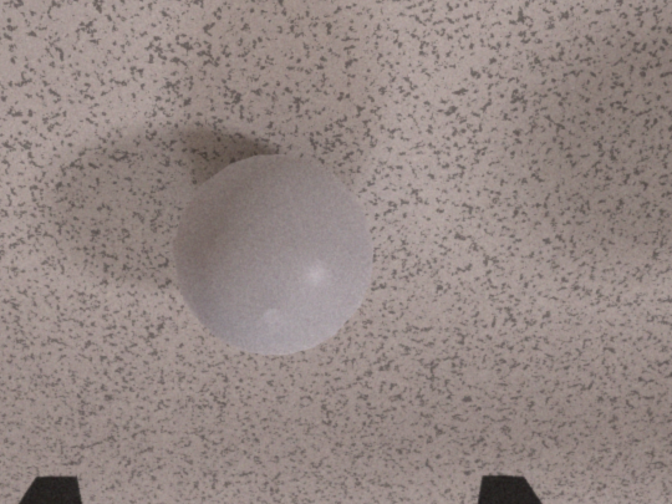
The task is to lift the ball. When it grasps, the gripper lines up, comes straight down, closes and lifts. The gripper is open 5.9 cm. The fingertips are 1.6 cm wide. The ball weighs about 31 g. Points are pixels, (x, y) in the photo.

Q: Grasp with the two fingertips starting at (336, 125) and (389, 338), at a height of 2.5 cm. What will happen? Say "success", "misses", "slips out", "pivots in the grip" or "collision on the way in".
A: slips out
